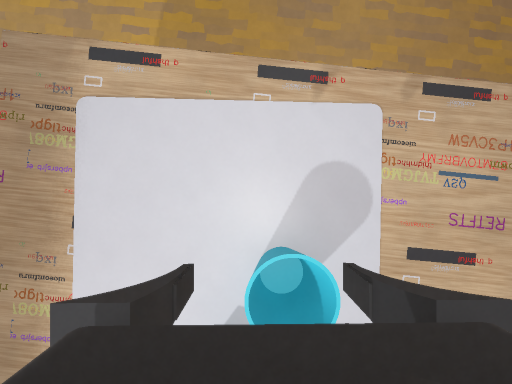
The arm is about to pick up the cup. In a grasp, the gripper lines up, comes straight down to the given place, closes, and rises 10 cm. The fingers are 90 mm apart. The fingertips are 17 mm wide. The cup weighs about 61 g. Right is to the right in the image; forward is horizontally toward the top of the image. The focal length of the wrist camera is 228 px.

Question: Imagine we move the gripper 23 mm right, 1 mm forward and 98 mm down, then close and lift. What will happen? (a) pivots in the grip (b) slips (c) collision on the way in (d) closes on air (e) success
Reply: b
